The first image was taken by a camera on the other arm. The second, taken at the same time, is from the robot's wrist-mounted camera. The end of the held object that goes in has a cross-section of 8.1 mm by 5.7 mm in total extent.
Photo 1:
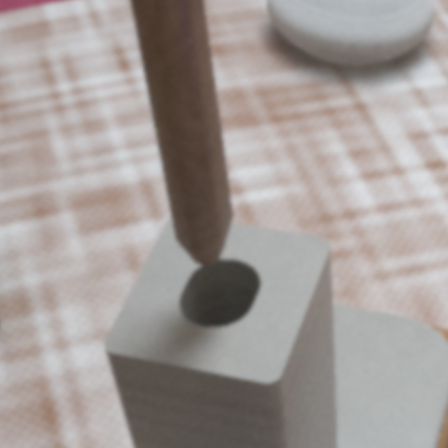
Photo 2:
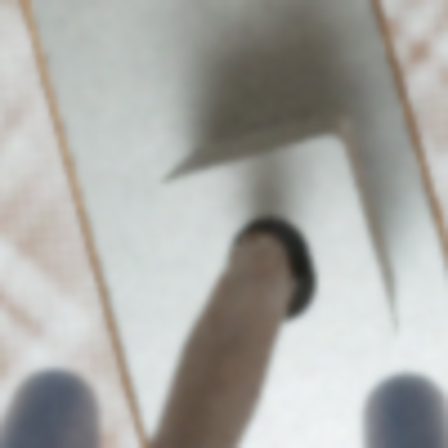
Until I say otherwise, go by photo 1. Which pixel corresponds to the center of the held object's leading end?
[208, 250]

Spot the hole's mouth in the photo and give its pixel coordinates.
[220, 292]

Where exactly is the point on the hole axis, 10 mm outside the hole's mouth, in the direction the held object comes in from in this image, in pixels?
[210, 231]

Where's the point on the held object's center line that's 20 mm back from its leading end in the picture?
[185, 107]

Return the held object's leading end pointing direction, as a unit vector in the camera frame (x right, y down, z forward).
[0.10, 0.55, 0.83]

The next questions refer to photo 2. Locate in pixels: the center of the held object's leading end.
[263, 267]

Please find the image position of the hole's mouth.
[272, 270]

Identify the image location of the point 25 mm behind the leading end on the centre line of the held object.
[248, 304]

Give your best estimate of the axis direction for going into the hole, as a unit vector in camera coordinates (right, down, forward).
[0.03, 0.11, 0.99]

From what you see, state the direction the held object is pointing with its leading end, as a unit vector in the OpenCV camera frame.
[0.03, 0.11, 0.99]

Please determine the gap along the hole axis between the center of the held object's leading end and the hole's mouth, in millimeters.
9

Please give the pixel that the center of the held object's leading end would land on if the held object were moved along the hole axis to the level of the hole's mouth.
[267, 256]

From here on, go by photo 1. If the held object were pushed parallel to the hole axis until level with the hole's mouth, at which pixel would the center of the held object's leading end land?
[216, 301]

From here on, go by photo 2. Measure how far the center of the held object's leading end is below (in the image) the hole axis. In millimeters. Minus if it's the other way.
-1

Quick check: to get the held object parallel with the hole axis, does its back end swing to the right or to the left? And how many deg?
0°
